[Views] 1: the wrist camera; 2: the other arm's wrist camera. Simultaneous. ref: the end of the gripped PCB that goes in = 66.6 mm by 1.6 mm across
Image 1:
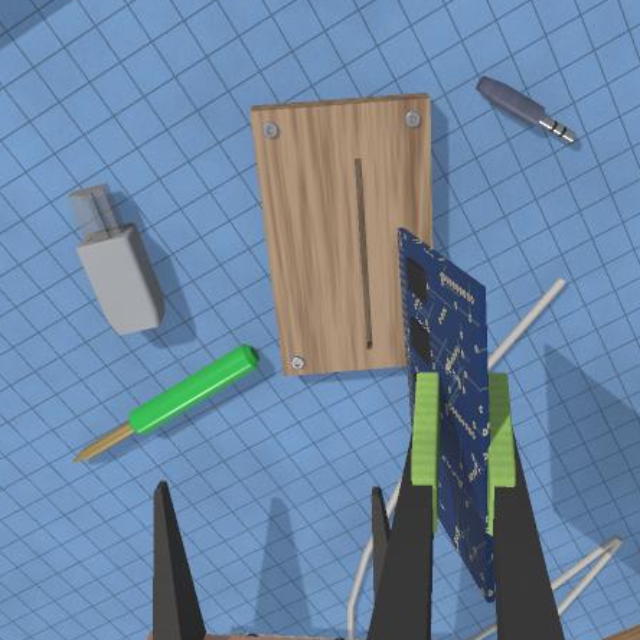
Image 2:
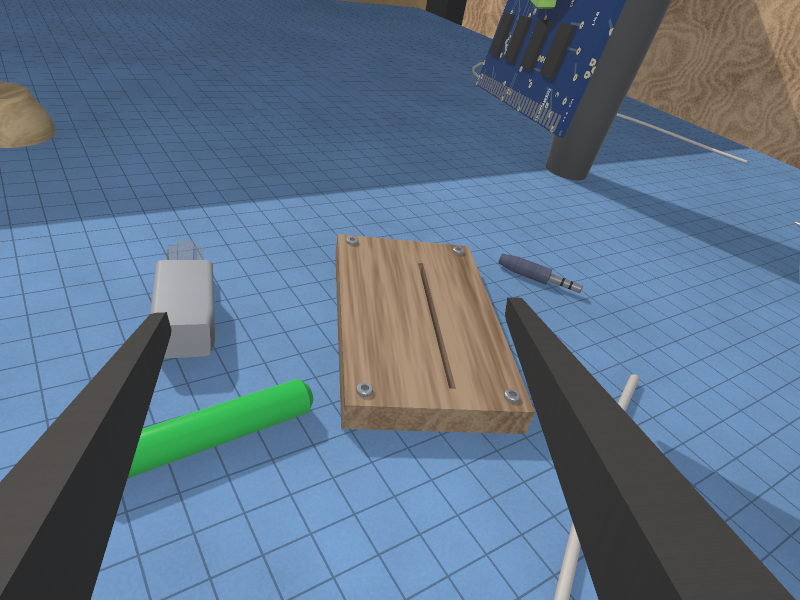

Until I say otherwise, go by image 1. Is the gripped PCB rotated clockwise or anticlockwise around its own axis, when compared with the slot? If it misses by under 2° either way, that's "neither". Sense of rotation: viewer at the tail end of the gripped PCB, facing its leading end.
neither
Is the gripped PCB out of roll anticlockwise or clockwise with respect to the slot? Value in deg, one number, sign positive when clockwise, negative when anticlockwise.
-1
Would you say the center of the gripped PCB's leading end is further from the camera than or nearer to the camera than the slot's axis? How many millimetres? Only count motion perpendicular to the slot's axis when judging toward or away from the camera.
0.3 mm nearer
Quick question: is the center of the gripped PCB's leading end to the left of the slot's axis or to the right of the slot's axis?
Right
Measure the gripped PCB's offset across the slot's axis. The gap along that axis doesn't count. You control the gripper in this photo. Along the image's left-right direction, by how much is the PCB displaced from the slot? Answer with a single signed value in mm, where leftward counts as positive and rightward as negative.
-6.8 mm
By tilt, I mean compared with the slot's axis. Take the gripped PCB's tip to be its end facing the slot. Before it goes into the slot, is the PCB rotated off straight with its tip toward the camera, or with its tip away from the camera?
It's rotated with its tip away from the camera.
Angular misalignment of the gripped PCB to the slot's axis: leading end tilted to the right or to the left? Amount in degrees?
11° left
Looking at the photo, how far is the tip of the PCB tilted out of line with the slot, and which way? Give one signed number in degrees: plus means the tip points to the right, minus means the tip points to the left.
-11°
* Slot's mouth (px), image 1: (364, 260)
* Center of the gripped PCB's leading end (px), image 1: (409, 360)
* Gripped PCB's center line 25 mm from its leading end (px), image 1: (441, 401)
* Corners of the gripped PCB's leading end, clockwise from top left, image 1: (396, 233), (403, 232), (420, 472), (414, 473)
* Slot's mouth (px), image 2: (434, 316)
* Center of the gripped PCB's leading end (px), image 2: (511, 106)
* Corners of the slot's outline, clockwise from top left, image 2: (417, 263), (423, 264), (455, 386), (448, 386)
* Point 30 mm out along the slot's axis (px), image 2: (454, 239)
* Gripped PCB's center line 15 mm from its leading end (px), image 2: (534, 48)
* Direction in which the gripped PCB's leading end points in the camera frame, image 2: [-0.32, 0.85, 0.43]
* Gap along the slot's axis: 70.7 mm
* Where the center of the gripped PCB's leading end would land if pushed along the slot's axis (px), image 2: (452, 315)
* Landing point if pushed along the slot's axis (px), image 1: (384, 255)
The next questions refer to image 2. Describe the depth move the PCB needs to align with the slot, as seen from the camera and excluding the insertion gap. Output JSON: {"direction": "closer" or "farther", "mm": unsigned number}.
{"direction": "closer", "mm": 3.3}
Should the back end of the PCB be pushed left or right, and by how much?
Left, 7°
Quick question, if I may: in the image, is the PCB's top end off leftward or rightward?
It is off 7° rightward.
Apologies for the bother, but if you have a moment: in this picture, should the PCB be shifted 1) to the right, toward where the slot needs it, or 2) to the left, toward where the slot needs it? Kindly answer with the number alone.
2
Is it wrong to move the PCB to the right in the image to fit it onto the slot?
Yes
